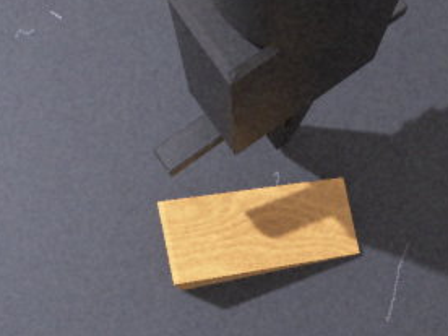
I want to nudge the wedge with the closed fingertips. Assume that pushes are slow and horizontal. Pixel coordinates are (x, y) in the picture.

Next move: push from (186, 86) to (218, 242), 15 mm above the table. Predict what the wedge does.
It slides, and turns counterclockwise by about 30° (seen from above).
